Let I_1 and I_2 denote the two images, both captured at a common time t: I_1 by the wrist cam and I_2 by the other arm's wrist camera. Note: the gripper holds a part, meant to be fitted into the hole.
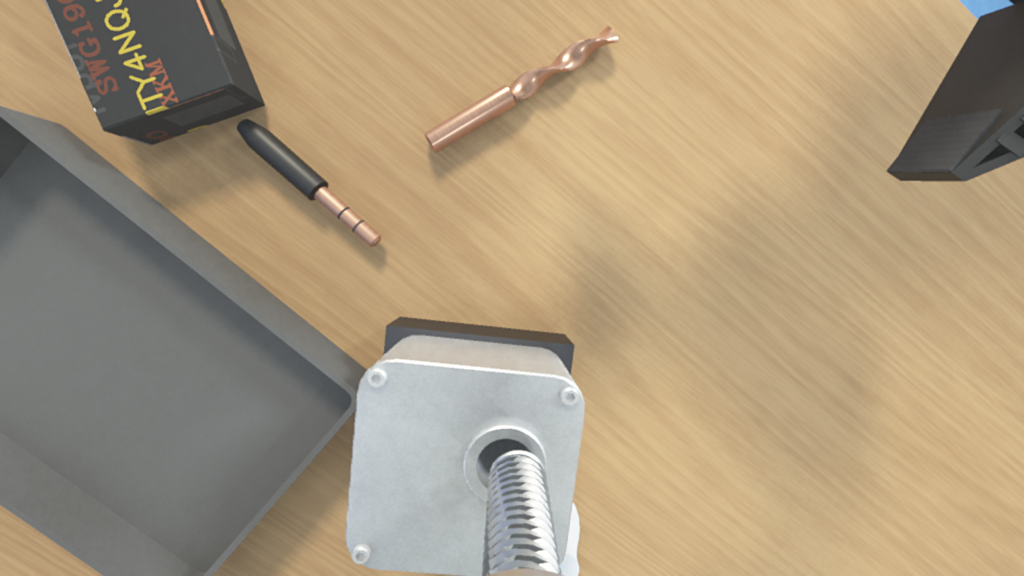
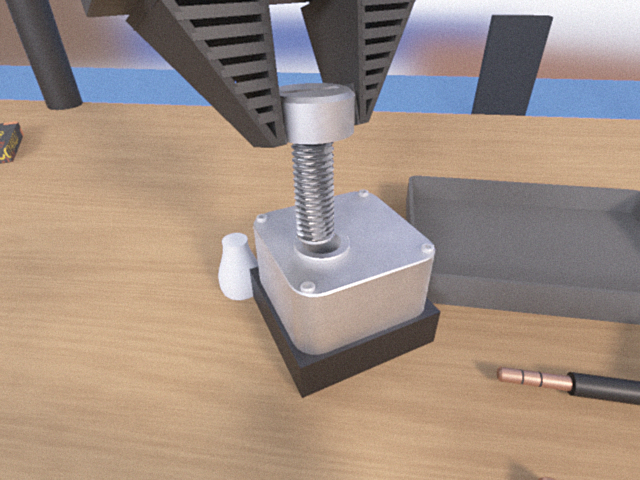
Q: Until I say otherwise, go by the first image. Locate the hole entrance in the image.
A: [505, 466]

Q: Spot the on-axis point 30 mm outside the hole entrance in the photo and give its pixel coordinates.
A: [509, 545]

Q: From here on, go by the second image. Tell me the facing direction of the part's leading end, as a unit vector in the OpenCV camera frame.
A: [0.02, 0.87, 0.50]

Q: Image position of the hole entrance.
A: [321, 241]

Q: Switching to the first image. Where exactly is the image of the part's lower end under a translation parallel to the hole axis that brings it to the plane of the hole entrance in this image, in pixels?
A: [516, 465]

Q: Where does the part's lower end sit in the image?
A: [517, 474]

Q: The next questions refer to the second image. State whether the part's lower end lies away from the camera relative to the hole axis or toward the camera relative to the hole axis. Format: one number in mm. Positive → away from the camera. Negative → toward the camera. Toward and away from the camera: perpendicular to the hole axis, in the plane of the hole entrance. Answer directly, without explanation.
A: -1.9

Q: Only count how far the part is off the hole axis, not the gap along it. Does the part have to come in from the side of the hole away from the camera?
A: No

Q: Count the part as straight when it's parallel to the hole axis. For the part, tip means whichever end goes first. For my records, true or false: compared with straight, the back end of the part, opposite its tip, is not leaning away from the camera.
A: False

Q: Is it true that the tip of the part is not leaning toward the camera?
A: No

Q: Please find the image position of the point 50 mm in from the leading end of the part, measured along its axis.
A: [311, 113]

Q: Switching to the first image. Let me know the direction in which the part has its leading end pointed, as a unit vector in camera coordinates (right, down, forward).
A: [-0.01, -0.17, 0.99]

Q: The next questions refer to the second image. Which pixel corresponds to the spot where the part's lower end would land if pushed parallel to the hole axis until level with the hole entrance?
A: [315, 244]

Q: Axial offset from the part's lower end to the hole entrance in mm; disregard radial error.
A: 4.6 mm

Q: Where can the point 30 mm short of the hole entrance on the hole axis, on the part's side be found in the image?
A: [321, 178]

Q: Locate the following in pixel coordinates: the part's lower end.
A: [315, 235]

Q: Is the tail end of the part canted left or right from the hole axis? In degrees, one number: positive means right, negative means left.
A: -1

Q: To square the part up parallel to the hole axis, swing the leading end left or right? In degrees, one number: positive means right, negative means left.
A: -1
